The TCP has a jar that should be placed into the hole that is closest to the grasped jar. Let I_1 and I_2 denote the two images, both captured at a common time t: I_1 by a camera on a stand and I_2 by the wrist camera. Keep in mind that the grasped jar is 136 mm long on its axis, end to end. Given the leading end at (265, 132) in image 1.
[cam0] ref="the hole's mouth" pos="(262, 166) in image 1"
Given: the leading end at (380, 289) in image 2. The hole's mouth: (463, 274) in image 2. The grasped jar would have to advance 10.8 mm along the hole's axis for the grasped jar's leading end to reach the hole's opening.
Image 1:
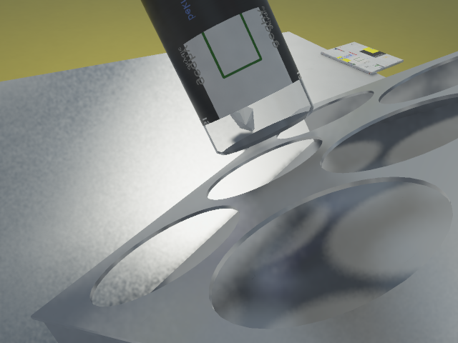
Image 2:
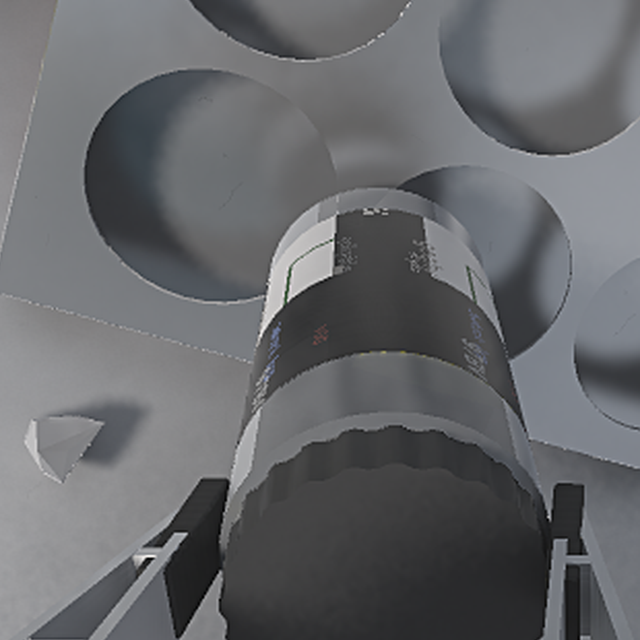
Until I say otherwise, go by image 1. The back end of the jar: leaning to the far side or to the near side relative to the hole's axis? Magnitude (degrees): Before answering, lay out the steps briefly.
If it were straight, the jar would be seen about 81° from end-on
It's seen about 83° from end-on
Its back end leans 83 - 81 = 2° to the far side, so its leading end points to the near side
Final answer: 2 deg to the far side
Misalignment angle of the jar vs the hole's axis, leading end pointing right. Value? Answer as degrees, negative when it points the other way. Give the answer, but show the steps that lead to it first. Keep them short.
Leading end at (265, 132)
50 mm back along its center line: (225, 47)
If it were straight, that would be at (224, 48)
The difference has a component of 1.7 px right
At about 1.92 px/mm, that's 1.7 / 1.92 = 0.9 mm
Its back end leans asin(0.9 / 50) = 1° that way, so its leading end points left
Final answer: -1
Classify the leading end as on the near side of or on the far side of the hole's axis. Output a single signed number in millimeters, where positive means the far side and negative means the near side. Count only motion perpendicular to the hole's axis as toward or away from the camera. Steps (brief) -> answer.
Image 1: leading end at (265, 132), hole at (262, 166)
Image 2: leading end at (380, 289), hole at (463, 274)
Let g be the gap along the axis, d the offset away from image 1's camera, and s the offset to the right in image 1
s ≈ 9.2 mm
In image 1 it looks 15.7 mm out along the axis: 0.97 g + 0.23 d - 0.01 s = 15.7
In image 2 it looks -22.9 mm across the axis (right is positive): -1.0 d - 0.04 s = -22.9
Solving: g = 10.9 mm, d = 22.5 mm
Final answer: 22.5
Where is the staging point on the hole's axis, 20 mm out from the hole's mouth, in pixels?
(244, 130)
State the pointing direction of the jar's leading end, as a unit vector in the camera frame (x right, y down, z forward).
[0.44, 0.88, 0.16]
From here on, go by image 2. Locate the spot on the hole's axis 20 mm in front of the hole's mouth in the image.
(472, 302)
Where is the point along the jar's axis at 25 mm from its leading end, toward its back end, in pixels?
(381, 327)
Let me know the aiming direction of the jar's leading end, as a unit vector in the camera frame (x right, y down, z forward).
[-0.17, -0.49, 0.86]
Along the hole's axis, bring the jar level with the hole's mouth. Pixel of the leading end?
(377, 274)
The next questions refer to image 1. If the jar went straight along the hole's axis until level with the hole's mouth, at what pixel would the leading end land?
(274, 150)
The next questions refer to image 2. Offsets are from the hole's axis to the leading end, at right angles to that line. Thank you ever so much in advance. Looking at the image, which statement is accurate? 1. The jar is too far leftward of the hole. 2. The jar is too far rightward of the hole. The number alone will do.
1
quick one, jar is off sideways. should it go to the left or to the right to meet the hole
to the right
